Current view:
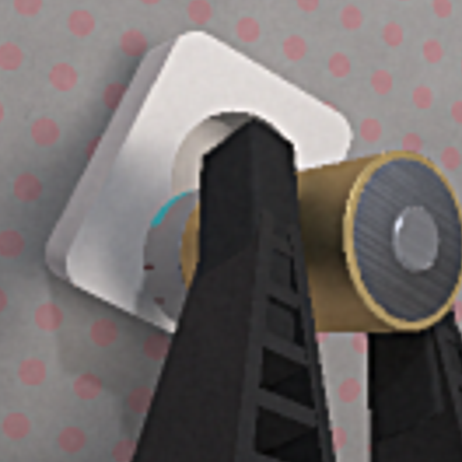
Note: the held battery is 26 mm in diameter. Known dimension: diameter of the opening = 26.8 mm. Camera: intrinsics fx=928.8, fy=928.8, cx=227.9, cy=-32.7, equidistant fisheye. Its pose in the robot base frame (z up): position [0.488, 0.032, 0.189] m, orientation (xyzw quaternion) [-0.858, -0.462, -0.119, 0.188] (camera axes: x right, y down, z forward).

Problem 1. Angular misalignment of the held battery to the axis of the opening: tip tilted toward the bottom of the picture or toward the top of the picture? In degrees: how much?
8 deg down
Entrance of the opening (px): [236, 178]
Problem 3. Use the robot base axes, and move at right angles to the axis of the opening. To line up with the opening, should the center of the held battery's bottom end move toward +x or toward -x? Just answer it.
-x
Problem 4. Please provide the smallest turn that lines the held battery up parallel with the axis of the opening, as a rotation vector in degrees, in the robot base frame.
[16, -4, 0]
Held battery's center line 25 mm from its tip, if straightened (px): [259, 272]
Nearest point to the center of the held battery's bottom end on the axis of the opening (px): [257, 178]
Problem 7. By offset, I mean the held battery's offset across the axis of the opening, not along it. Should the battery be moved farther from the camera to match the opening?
Yes
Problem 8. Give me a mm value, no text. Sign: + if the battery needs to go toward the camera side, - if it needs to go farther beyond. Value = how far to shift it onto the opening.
-9.2
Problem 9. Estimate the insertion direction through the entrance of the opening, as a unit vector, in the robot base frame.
[0.00, 0.00, -1.00]
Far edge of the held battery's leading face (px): [258, 266]
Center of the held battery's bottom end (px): [203, 260]
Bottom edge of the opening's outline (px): [230, 246]
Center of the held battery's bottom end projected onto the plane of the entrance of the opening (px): [184, 256]
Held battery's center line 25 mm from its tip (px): [294, 252]
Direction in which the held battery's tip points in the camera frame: [-0.61, 0.29, 0.74]
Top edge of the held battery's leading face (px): [203, 190]
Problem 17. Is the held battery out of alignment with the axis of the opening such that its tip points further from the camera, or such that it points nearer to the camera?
Nearer
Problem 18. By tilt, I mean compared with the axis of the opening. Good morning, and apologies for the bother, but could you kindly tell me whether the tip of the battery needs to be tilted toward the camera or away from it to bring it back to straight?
Away
